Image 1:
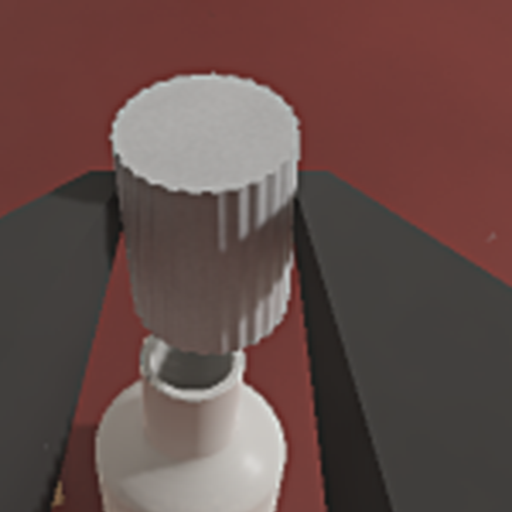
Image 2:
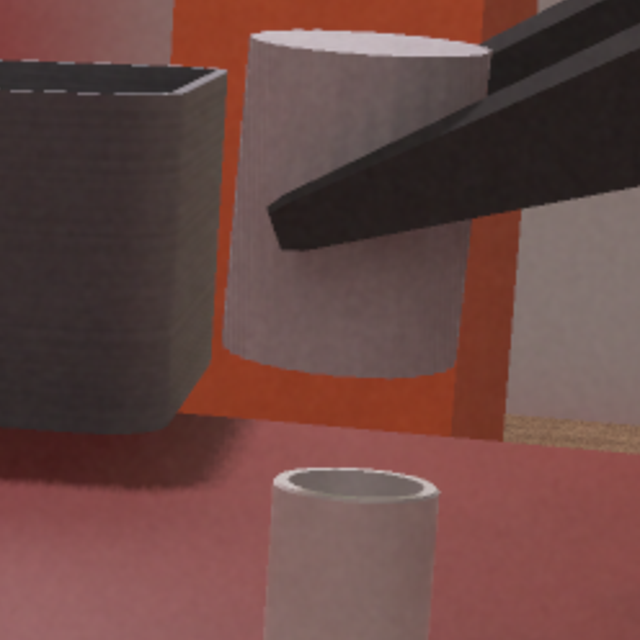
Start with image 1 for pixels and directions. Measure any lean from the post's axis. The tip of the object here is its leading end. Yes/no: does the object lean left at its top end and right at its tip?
yes

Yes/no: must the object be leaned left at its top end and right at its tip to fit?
no

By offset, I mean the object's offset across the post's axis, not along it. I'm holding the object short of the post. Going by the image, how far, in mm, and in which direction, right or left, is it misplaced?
2.3 mm, right

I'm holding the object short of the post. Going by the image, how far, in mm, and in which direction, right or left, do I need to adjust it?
2.3 mm, left

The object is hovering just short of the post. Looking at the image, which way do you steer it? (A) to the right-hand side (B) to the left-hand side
B

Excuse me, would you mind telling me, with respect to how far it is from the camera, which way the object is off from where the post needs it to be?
Too far from the camera

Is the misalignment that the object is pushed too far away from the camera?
Yes

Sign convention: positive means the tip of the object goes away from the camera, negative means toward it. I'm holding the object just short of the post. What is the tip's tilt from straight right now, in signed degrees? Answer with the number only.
2
